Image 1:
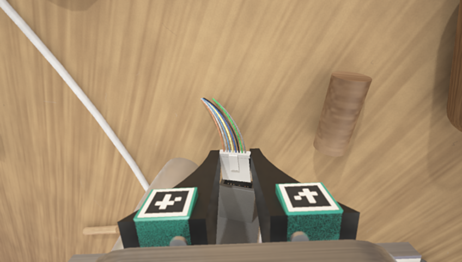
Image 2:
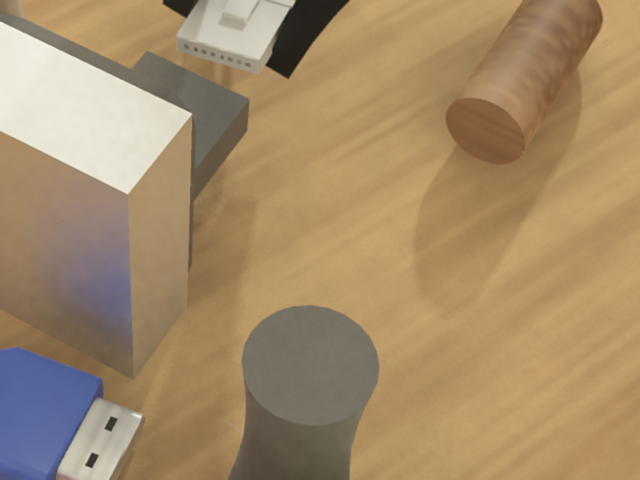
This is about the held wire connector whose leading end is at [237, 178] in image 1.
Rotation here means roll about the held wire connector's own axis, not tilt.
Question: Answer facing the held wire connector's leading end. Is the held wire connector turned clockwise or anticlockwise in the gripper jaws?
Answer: Anticlockwise
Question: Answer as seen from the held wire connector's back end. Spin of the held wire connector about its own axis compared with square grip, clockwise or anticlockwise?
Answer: Clockwise
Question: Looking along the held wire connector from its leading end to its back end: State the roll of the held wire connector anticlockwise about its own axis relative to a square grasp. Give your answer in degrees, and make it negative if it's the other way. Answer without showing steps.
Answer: 18
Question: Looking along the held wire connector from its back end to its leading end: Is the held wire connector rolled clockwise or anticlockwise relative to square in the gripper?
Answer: Clockwise
